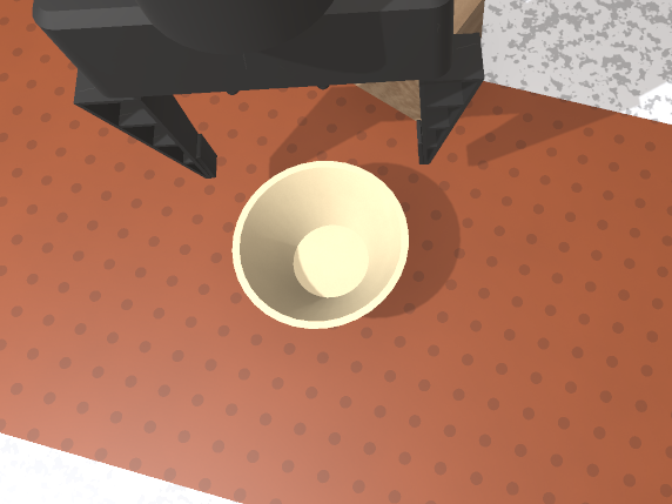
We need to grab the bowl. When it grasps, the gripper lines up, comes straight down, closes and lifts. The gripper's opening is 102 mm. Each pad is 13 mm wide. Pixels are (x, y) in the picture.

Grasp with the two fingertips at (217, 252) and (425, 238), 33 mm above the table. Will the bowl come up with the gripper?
Yes.
